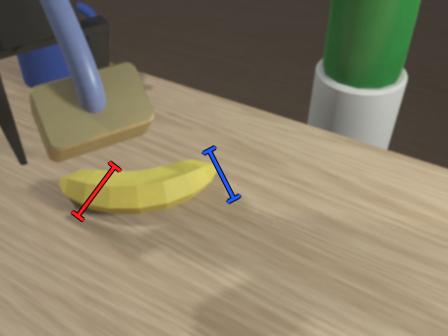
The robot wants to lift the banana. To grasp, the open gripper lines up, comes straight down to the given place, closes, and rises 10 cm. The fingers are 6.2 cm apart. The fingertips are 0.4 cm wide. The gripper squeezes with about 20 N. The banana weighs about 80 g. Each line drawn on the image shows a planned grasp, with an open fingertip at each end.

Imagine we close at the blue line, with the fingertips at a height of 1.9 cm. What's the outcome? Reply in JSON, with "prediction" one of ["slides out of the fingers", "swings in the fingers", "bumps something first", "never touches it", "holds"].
{"prediction": "never touches it"}
